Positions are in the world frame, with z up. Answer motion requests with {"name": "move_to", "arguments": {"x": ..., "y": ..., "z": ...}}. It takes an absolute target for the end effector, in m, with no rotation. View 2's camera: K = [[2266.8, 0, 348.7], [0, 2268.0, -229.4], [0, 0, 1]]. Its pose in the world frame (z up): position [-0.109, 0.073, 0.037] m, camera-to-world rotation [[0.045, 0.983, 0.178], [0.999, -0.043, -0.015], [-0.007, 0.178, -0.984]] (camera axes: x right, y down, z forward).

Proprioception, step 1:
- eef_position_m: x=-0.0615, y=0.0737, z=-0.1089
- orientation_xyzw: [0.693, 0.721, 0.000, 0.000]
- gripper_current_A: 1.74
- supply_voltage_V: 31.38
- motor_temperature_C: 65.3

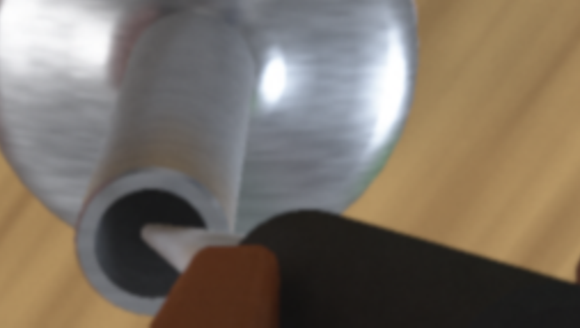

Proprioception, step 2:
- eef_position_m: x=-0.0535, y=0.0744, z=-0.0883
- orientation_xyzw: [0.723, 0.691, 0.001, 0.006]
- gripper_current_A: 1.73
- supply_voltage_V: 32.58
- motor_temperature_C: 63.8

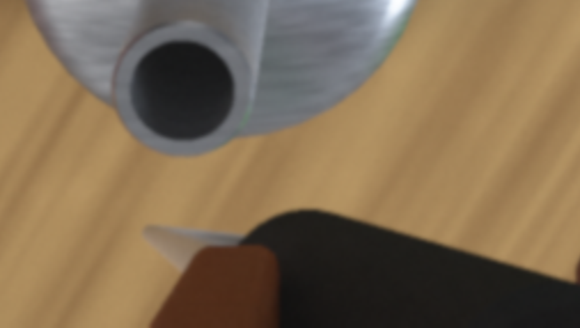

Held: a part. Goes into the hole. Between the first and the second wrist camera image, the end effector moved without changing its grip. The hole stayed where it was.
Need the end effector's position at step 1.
x=-0.0615, y=0.0737, z=-0.1089
